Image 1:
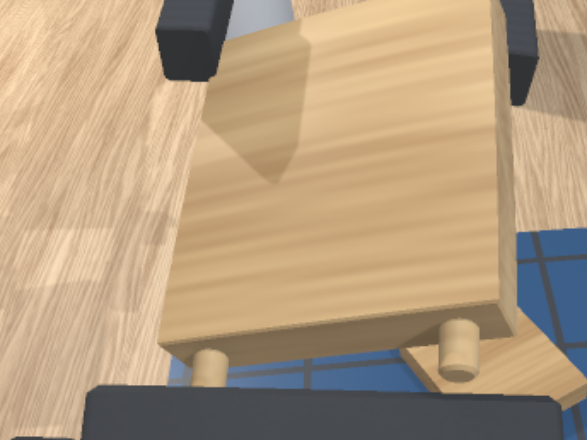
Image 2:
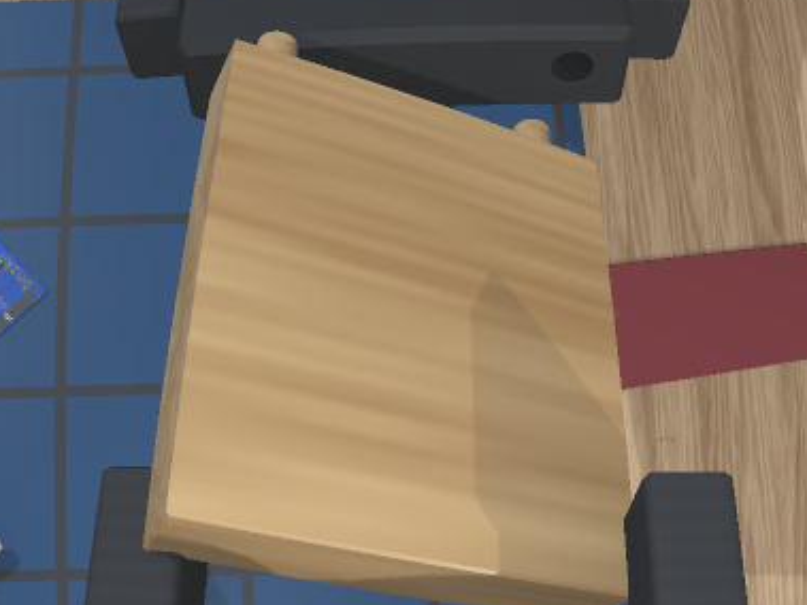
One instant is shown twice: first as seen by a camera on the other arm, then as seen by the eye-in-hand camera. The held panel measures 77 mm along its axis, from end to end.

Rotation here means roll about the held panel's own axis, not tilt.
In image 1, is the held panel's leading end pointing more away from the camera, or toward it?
Toward
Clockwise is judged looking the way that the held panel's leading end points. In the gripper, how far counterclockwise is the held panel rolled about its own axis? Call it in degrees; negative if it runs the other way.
-25
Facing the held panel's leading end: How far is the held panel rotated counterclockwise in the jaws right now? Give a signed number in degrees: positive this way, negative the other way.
+25
